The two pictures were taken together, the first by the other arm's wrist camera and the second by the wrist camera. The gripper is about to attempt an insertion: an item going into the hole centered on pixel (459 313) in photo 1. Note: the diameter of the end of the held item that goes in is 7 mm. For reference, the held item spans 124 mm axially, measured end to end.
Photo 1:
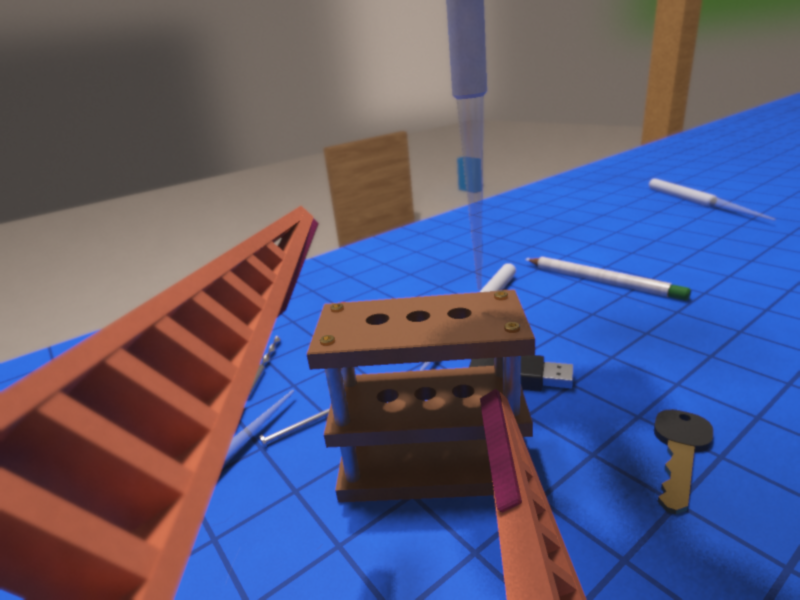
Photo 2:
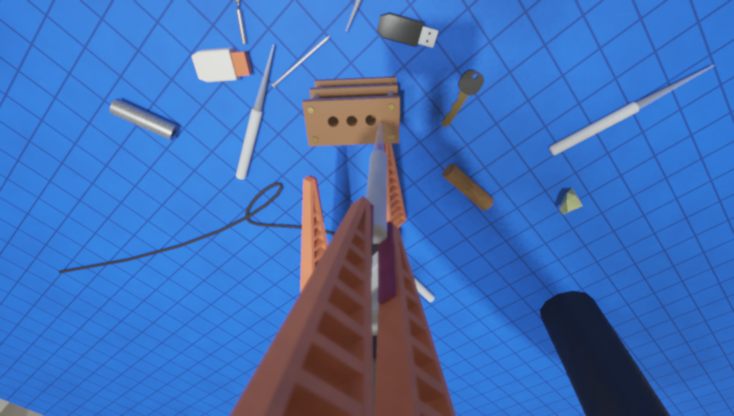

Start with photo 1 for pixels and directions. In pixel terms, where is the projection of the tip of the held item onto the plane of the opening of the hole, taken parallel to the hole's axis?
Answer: [480, 311]
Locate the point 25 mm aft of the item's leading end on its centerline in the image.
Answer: [475, 208]
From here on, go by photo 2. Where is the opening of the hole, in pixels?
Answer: [370, 120]
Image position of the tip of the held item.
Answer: [380, 123]
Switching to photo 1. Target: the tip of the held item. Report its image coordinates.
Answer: [479, 289]
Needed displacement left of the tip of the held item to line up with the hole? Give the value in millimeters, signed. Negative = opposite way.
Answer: +6
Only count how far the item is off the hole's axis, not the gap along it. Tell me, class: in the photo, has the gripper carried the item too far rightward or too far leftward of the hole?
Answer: It has carried it too far rightward.
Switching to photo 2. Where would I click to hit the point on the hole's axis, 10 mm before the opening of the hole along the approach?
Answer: [370, 125]
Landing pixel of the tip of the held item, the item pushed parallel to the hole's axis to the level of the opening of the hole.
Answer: [380, 119]
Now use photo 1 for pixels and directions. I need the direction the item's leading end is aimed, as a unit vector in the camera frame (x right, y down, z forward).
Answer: [0.12, 0.90, 0.43]
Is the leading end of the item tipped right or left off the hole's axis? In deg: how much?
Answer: 1° right
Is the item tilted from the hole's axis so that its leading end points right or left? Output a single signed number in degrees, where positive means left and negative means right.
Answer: -1
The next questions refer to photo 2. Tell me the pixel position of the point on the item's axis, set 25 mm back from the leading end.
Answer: [379, 136]
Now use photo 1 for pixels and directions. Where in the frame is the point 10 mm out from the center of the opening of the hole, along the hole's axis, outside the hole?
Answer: [457, 284]
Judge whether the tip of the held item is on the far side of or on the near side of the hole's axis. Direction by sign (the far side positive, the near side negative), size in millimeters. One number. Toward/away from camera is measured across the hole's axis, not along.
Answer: +1
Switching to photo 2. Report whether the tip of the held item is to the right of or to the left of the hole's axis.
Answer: right
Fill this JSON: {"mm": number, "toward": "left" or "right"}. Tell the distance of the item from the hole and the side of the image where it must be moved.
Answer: {"mm": 6, "toward": "left"}
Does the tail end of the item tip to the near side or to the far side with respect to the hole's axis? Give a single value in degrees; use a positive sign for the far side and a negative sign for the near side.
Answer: -1
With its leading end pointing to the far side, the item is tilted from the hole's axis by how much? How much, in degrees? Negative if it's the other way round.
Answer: +1
